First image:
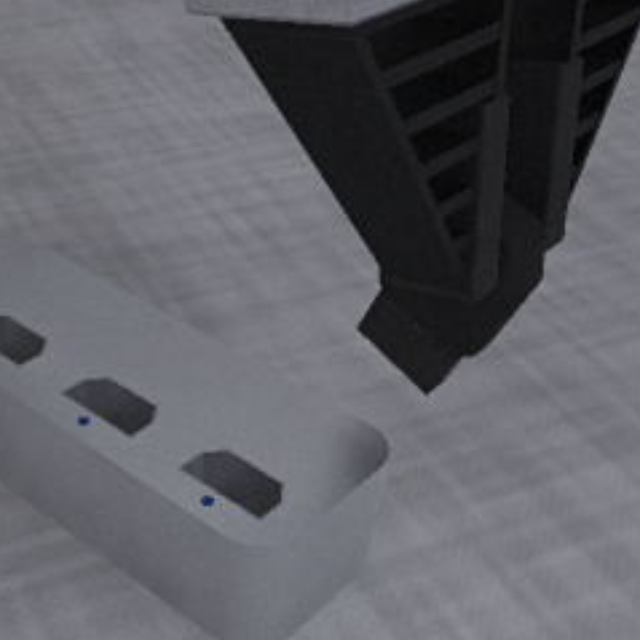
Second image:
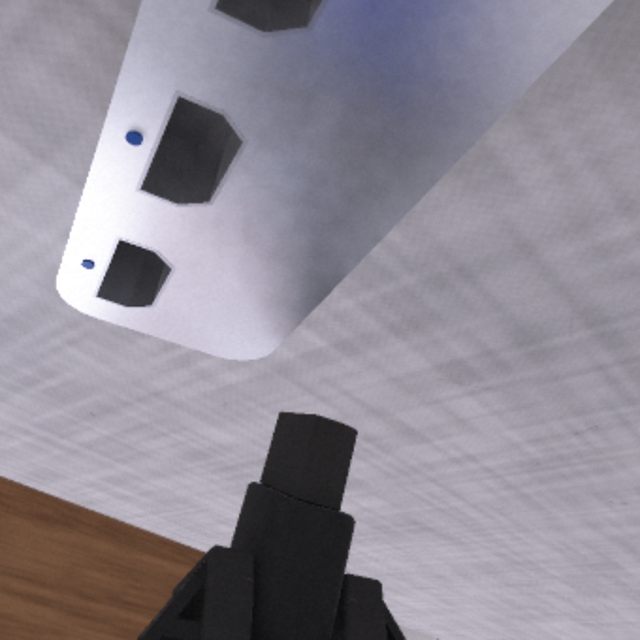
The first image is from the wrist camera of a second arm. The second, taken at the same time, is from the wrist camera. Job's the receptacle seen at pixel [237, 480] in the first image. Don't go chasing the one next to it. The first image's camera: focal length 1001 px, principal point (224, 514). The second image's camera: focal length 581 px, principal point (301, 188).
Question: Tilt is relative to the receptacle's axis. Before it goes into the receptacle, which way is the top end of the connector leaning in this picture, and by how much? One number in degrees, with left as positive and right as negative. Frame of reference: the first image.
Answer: -16.6°
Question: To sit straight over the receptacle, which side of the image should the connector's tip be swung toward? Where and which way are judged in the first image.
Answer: Right
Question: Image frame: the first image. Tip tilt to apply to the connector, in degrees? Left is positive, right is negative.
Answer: -16.6°
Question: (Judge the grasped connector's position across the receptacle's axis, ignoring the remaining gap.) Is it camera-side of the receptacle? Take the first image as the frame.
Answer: No.
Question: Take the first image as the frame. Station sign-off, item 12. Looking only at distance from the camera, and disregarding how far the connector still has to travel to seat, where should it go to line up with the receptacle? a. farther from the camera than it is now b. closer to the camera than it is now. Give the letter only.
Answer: b
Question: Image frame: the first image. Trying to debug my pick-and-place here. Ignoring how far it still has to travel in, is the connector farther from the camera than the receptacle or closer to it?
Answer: Farther
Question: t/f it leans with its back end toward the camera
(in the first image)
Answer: true
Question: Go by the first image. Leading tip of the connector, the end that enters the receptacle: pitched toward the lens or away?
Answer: Away
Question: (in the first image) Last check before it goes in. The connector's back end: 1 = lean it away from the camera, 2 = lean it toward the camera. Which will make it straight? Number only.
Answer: 1
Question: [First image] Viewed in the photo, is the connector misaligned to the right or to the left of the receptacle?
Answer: Right
